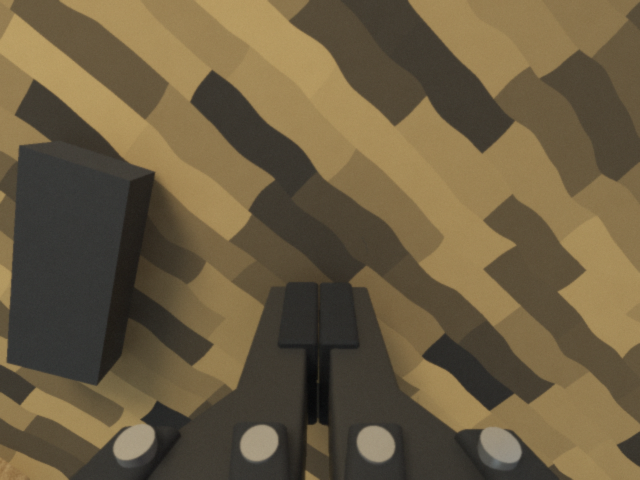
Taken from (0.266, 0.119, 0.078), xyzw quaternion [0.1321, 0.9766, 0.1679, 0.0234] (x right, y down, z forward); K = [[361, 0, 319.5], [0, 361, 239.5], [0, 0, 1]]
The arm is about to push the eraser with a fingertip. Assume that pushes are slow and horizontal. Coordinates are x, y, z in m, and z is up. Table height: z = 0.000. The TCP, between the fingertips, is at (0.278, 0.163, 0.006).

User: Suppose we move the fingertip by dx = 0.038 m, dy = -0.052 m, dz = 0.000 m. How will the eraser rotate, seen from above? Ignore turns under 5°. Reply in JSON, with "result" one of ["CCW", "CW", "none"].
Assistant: {"result": "CCW"}

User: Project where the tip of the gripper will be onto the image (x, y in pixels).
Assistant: (54, 138)

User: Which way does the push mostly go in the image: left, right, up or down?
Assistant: left

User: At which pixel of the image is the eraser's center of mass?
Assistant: (79, 269)

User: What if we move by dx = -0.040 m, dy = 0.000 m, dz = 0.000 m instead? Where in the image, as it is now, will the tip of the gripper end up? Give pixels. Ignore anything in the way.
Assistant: (495, 279)
